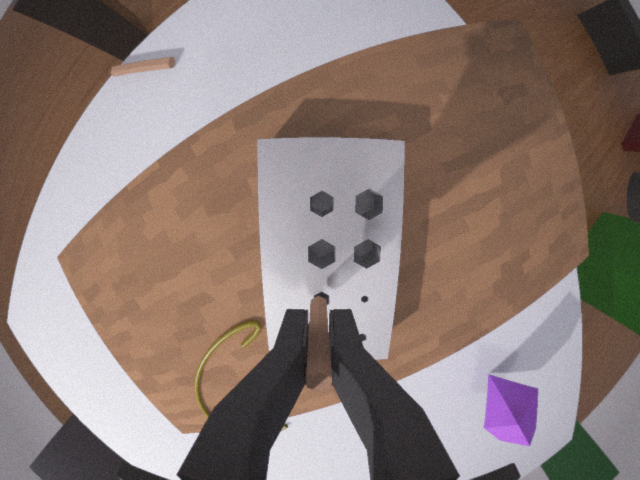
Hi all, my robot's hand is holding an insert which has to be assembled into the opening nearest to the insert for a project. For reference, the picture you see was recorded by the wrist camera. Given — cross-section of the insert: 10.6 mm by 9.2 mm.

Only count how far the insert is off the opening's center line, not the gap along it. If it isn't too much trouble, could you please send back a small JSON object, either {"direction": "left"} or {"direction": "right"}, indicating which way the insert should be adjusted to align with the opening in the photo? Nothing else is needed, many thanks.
{"direction": "right"}
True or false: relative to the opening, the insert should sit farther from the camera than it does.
True
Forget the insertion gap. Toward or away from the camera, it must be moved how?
Away from the camera
